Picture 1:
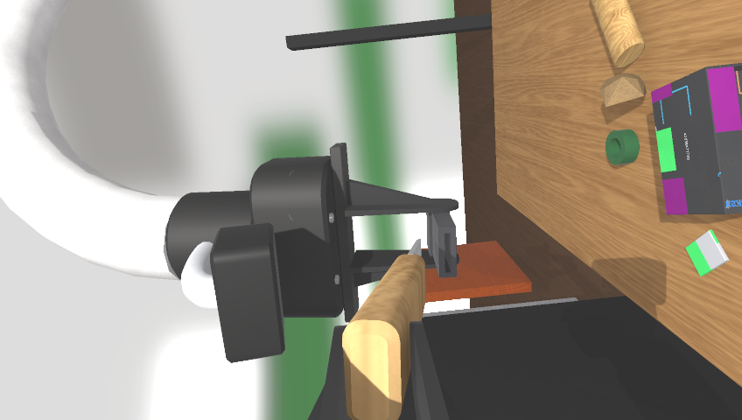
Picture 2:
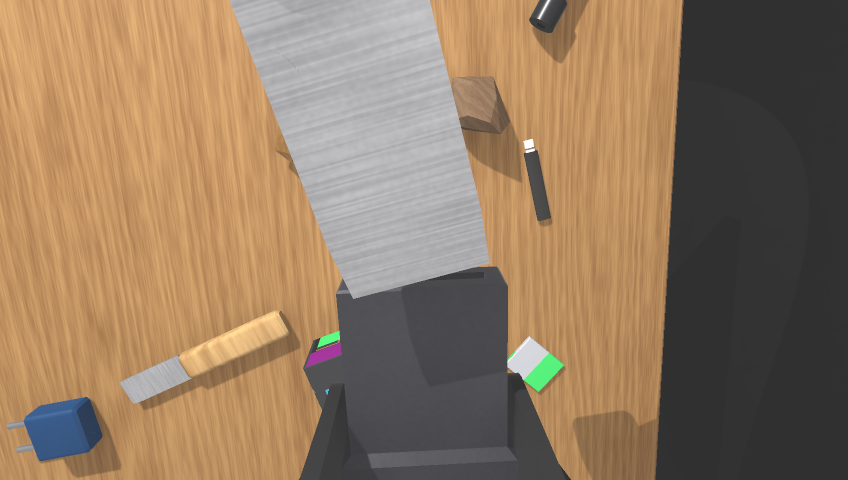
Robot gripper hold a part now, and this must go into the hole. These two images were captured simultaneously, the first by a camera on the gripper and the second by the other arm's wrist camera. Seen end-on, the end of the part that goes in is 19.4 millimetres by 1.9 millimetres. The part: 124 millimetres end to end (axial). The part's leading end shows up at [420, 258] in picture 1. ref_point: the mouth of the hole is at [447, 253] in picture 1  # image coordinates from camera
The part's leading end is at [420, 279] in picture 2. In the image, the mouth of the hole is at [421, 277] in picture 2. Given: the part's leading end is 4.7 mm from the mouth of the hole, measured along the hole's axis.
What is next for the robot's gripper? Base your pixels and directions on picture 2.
Tilt the part's rear end 13° right and 9° away from the camera, pivoting on its tip. Move the part 13.5 mm away from the camera. Then guide it straight in.

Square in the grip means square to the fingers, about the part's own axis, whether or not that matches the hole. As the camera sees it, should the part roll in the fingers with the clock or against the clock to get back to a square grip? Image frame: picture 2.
against the clock

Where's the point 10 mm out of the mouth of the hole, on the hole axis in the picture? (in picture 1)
[450, 261]

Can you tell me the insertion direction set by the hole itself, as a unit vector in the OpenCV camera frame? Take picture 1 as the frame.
[0.02, -0.27, 0.96]

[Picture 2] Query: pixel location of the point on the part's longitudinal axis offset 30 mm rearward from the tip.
[344, 40]

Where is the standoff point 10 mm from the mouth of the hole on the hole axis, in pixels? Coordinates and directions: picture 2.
[419, 216]

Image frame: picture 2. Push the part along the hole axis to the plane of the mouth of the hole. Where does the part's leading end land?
[422, 313]

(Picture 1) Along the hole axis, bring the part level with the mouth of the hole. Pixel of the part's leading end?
[419, 254]
